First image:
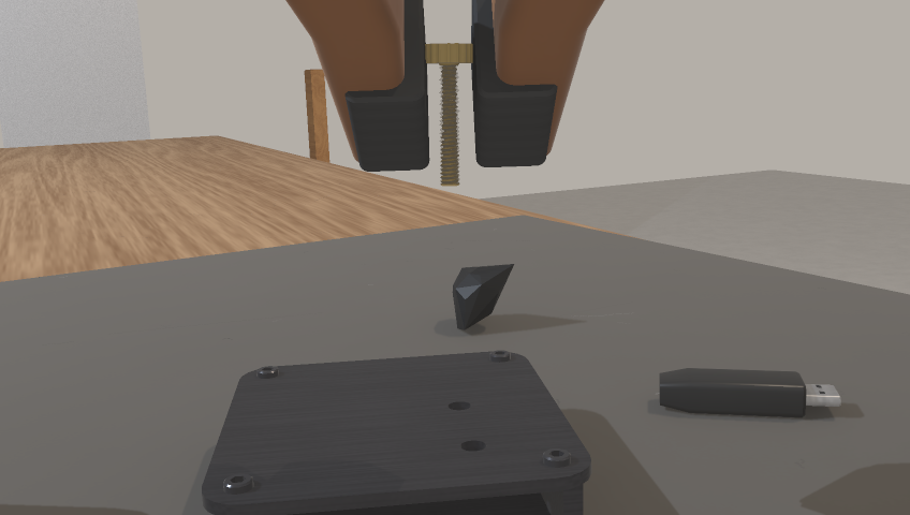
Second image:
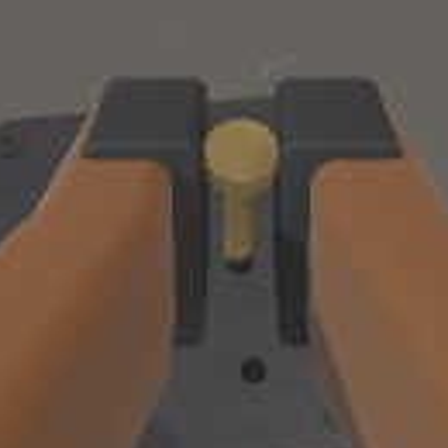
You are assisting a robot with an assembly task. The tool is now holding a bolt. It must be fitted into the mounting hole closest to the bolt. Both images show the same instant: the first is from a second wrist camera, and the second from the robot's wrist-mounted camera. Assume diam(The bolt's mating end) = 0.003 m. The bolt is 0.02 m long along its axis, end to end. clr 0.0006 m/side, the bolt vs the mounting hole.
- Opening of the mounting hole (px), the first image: (473, 445)
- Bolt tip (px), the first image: (450, 185)
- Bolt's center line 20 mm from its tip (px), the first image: (448, 46)
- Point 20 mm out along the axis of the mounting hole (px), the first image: (469, 324)
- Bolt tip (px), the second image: (236, 249)
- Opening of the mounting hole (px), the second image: (253, 370)
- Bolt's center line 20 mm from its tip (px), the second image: (241, 152)
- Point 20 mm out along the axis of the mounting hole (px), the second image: (254, 316)
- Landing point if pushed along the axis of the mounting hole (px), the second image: (237, 379)
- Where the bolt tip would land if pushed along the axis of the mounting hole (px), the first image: (459, 449)

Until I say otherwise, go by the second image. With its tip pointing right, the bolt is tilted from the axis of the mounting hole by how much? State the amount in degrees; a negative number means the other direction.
-2

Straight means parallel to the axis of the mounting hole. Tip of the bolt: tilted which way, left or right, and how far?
2° to the left

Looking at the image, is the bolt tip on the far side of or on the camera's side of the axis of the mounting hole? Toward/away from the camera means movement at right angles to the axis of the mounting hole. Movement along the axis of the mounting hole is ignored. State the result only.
Camera's side
